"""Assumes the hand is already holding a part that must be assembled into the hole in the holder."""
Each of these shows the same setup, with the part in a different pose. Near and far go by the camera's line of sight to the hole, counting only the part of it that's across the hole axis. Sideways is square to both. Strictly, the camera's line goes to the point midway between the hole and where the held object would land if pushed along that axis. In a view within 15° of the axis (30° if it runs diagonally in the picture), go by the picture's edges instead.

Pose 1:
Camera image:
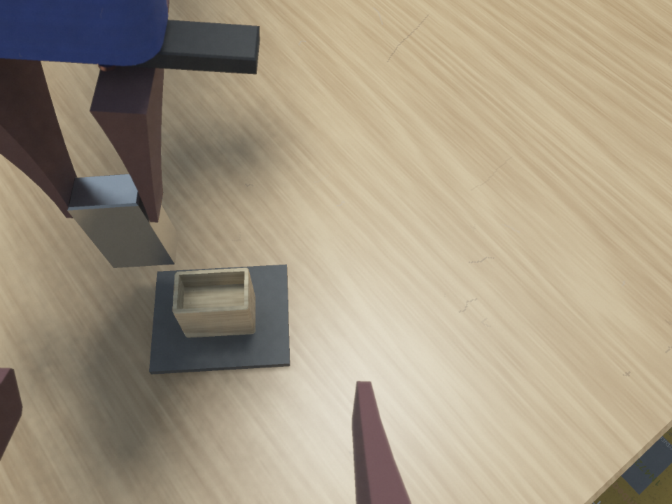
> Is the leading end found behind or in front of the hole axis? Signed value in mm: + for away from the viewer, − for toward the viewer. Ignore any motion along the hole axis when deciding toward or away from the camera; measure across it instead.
+28
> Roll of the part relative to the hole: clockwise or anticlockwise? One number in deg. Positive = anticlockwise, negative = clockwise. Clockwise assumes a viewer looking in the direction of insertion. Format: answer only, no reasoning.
-2
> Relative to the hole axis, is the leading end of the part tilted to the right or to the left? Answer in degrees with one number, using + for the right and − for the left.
+4
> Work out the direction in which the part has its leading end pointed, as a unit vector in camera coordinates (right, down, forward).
[0.08, 0.49, 0.87]

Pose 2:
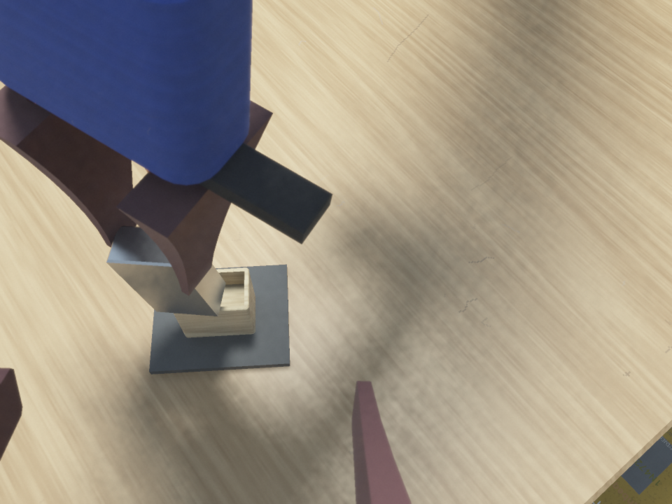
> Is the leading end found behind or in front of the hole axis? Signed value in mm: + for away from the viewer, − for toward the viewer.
-2
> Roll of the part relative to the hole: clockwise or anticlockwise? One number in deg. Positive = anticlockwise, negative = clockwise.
-12
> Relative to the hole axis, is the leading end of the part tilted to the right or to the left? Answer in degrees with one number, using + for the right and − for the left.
+8
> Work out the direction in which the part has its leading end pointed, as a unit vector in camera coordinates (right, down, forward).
[0.15, 0.46, 0.88]

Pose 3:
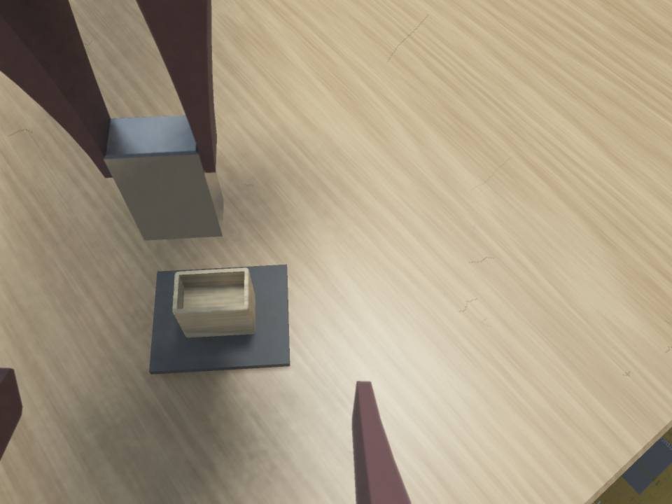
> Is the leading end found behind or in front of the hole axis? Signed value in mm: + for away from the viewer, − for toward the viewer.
0
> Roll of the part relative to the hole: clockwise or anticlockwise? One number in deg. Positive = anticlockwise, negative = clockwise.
0
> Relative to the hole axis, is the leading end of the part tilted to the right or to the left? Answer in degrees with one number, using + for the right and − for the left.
0
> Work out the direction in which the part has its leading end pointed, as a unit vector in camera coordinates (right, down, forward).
[0.00, 0.49, 0.87]

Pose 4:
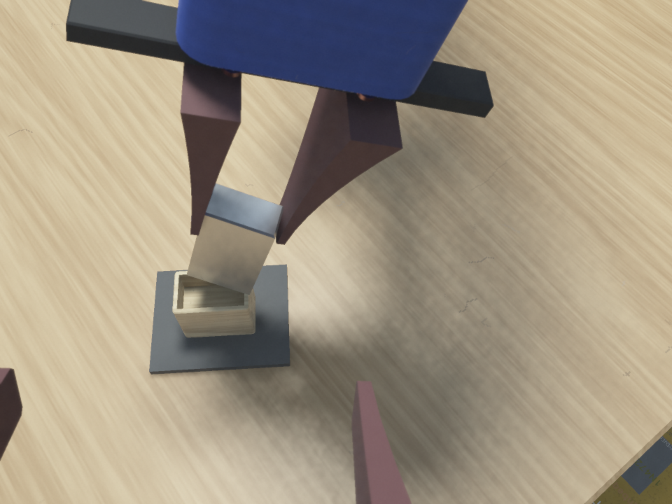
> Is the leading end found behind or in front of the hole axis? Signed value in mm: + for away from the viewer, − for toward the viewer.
+3
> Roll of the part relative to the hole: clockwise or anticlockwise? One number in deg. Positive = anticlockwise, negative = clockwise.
-15
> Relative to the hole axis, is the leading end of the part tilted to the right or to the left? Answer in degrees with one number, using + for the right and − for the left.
-17
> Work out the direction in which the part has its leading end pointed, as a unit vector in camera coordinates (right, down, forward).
[-0.31, 0.49, 0.81]

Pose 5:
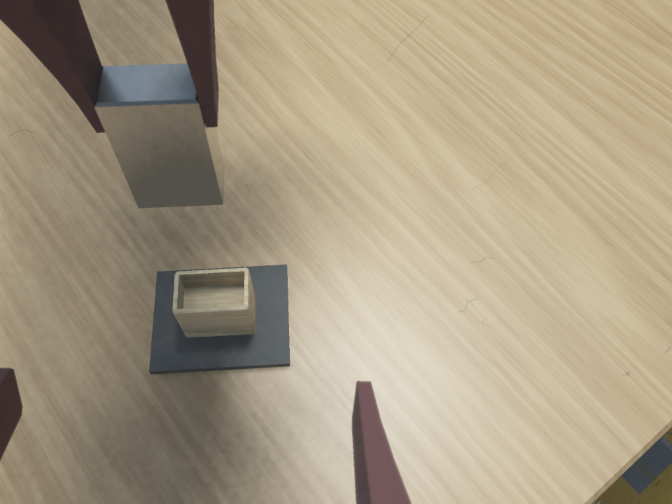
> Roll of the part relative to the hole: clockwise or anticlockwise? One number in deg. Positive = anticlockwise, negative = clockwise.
0
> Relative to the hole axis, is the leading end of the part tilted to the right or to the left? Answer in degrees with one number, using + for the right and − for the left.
-1
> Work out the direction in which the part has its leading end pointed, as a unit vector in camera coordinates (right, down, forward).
[-0.01, 0.52, 0.86]

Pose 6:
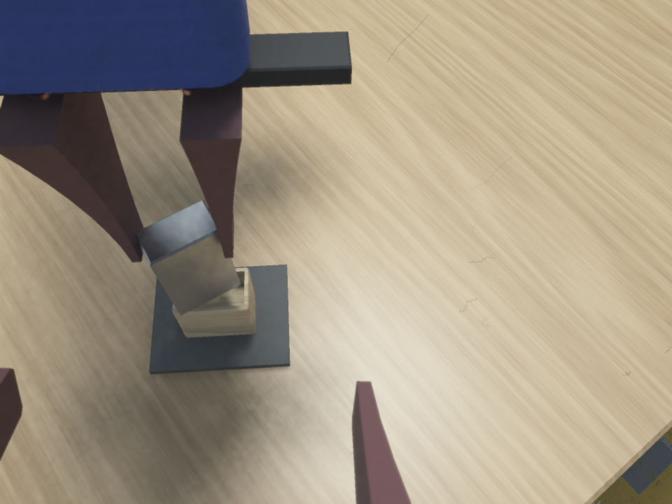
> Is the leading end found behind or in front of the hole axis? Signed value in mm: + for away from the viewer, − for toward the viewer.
-2
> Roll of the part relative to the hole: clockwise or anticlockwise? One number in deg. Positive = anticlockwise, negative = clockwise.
+27
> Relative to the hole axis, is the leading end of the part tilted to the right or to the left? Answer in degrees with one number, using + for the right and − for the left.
+2
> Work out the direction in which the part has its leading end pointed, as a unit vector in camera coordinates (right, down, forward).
[0.02, 0.45, 0.89]

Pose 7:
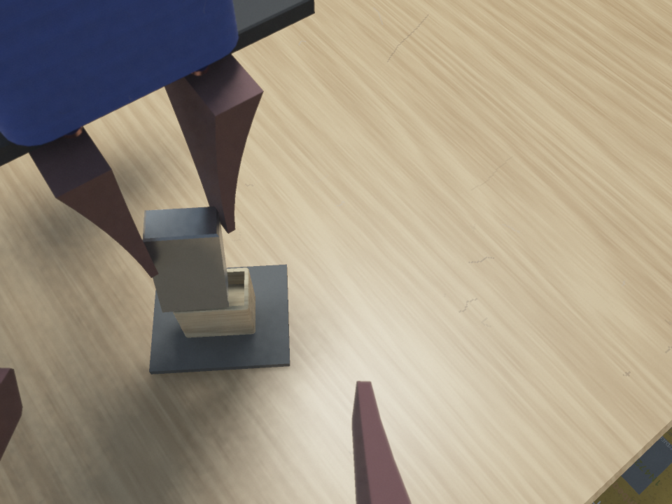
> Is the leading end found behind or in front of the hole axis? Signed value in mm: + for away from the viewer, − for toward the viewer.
-1
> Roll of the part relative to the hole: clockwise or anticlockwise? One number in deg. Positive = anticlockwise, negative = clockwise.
+4
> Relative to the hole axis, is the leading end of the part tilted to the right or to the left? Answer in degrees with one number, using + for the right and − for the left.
-7
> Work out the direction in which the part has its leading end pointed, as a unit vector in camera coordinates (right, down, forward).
[-0.05, 0.62, 0.78]

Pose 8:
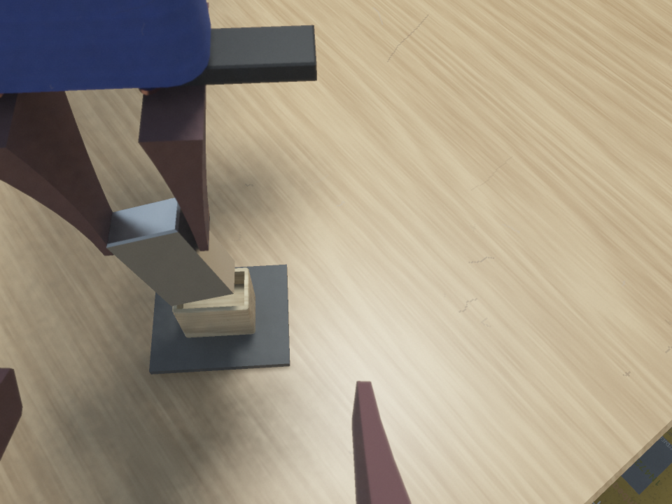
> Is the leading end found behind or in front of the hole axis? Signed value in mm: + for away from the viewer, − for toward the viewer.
-4
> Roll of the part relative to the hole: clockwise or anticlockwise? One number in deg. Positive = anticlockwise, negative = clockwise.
0
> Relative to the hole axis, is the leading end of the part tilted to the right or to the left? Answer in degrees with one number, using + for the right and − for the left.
+14
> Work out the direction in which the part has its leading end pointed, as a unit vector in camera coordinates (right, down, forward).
[0.28, 0.50, 0.82]
